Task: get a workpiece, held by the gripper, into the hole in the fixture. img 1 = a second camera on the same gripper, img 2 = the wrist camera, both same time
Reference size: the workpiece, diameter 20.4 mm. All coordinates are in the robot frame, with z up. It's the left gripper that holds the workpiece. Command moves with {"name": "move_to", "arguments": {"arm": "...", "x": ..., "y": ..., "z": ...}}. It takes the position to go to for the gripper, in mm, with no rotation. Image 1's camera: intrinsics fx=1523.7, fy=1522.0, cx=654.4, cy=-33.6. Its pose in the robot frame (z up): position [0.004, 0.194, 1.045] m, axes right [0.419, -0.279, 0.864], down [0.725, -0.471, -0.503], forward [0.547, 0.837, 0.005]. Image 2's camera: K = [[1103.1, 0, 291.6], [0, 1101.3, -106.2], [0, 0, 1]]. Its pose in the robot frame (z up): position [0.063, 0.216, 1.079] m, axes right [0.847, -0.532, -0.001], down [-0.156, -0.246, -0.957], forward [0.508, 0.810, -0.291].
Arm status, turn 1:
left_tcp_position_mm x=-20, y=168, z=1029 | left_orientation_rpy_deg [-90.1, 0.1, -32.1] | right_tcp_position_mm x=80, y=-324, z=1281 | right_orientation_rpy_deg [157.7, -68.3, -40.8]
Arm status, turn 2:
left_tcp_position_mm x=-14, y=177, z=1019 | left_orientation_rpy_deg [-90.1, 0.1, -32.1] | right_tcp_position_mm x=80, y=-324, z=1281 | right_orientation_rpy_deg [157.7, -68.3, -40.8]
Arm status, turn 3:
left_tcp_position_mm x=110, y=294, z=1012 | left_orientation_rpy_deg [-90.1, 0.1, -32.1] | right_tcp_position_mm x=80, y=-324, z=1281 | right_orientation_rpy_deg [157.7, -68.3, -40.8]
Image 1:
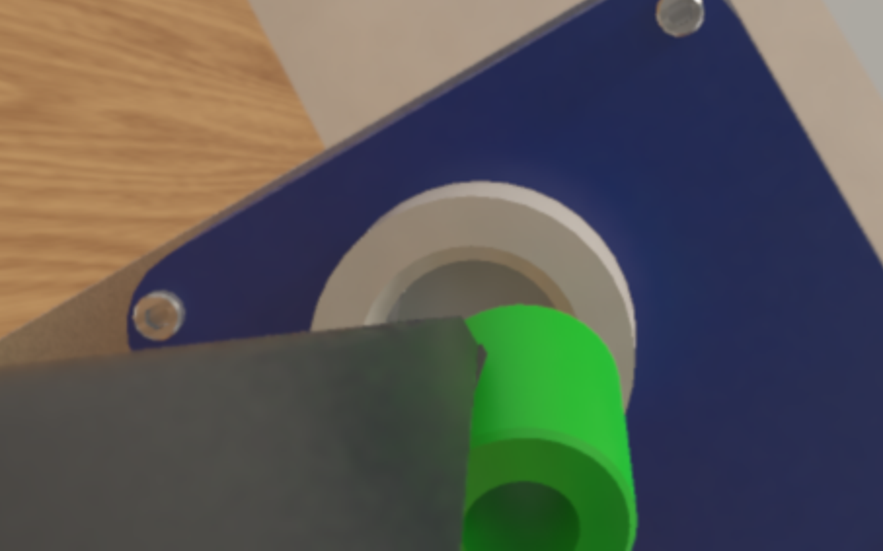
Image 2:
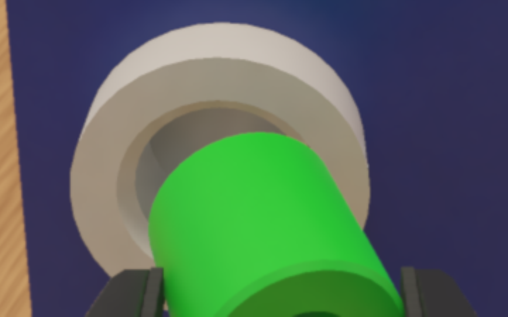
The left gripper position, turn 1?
x=-20, y=168, z=1029

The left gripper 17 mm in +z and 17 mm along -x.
{"name": "move_to", "arguments": {"arm": "left", "x": 93, "y": 294, "z": 1029}}

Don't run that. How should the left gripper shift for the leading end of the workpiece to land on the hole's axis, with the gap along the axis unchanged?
{"name": "move_to", "arguments": {"arm": "left", "x": 107, "y": 296, "z": 1007}}
